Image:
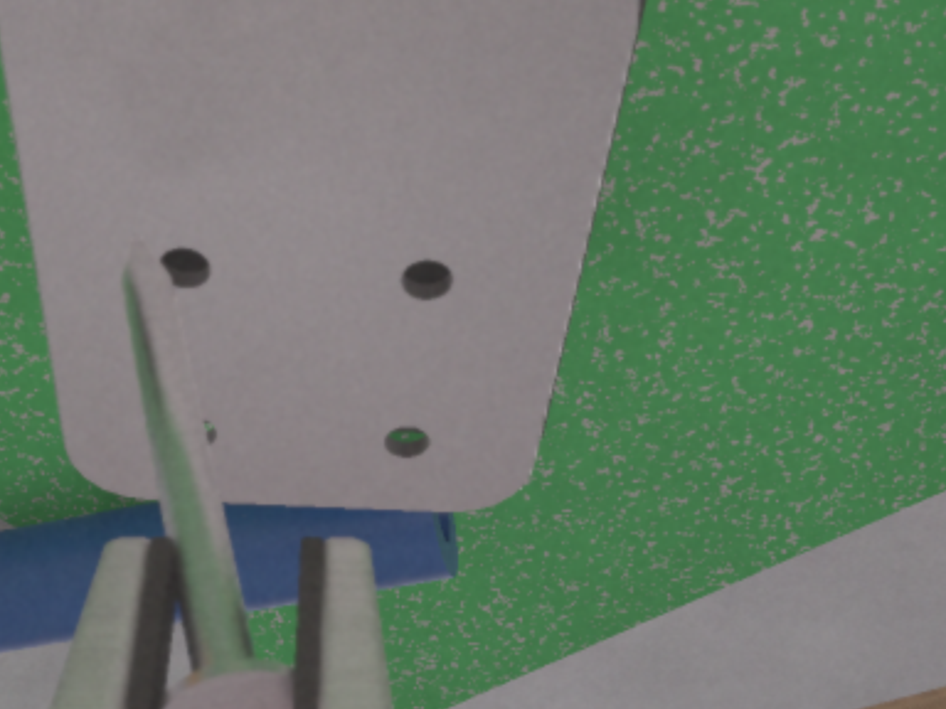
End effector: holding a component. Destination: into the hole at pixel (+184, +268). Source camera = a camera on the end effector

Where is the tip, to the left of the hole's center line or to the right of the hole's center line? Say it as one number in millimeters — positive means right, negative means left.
-6

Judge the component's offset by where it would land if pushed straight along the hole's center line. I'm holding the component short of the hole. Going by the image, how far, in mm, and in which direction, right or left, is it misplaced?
6 mm, left

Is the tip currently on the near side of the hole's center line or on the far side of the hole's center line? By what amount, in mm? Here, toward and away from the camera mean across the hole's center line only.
9 mm to the near side

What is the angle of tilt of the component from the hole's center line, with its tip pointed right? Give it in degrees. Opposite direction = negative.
-14
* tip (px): (135, 235)
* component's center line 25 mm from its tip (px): (172, 413)
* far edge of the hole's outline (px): (180, 287)
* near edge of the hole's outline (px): (188, 248)
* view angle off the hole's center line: 41°
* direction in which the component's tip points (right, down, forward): [-0.24, -0.73, 0.63]
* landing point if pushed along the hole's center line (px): (143, 193)
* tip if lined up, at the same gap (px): (178, 310)
